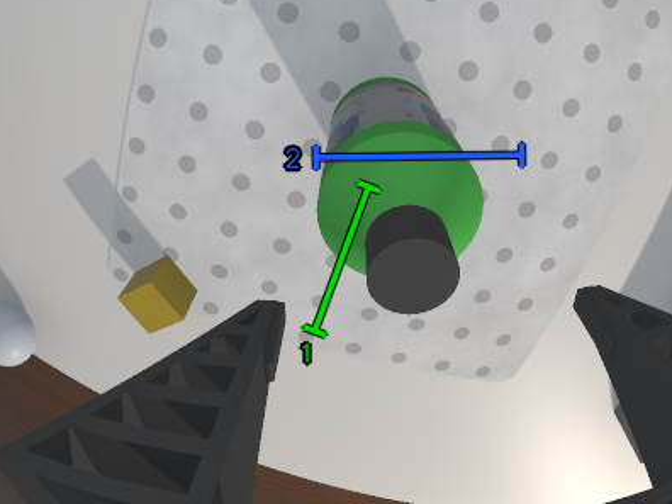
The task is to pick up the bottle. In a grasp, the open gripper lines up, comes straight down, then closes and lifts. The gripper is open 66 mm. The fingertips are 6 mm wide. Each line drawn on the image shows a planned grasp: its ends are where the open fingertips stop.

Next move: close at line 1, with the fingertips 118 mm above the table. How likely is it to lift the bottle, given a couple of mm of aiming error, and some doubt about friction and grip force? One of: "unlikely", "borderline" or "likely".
unlikely
